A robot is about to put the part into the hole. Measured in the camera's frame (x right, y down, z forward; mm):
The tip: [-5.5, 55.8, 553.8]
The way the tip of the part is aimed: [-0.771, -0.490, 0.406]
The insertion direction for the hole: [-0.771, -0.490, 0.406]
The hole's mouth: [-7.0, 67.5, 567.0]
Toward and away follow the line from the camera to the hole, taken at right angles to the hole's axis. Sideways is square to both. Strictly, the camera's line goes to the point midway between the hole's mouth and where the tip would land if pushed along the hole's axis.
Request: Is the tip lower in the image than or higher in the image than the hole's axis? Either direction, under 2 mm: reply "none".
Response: Higher
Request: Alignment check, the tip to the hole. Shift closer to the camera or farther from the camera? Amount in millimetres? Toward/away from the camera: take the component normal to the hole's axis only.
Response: Farther, 15.2 mm
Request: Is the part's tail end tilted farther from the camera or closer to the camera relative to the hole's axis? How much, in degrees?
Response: 0°
